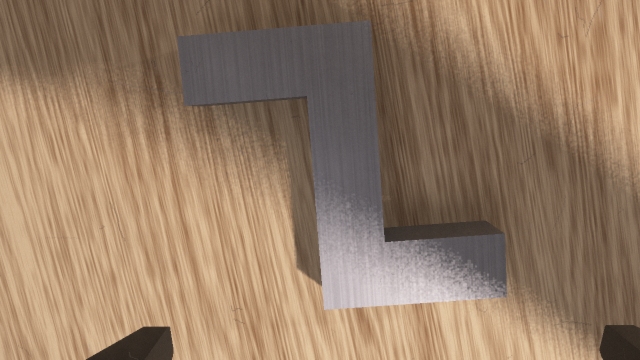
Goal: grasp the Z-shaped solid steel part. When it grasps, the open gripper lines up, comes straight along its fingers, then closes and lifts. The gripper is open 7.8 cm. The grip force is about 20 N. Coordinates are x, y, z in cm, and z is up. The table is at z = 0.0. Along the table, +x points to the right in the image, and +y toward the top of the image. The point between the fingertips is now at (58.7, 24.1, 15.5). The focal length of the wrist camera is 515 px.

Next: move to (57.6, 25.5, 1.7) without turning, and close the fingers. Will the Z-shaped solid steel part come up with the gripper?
Yes.
